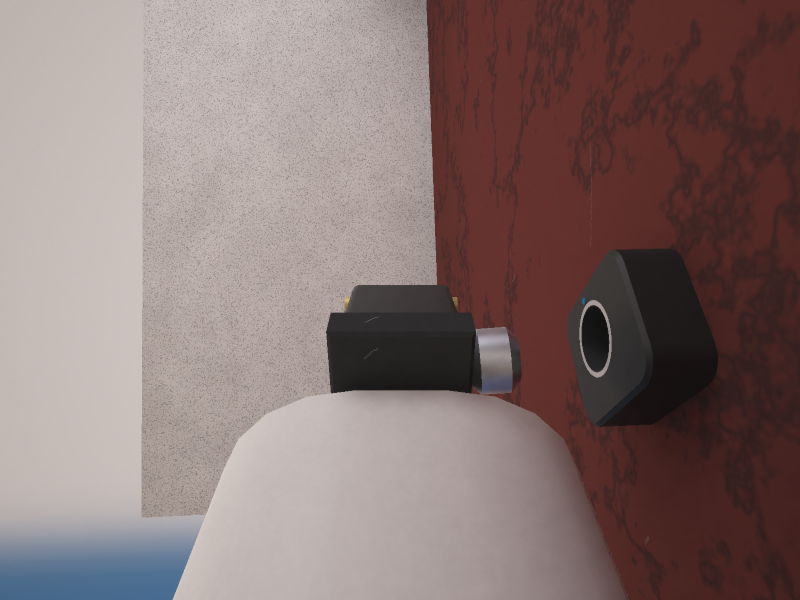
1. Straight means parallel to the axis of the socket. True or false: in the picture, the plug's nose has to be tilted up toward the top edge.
False

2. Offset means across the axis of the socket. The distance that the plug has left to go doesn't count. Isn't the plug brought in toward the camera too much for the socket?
No

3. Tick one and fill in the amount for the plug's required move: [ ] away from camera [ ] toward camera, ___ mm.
Toward camera, 3 mm

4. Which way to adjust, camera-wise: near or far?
Near.

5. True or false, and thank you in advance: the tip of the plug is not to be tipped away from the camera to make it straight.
False

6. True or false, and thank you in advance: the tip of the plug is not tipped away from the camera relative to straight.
True

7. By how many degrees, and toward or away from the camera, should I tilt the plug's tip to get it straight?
8 degrees, away from the camera.

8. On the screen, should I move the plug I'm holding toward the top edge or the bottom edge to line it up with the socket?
top

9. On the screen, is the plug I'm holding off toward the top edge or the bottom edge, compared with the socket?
bottom
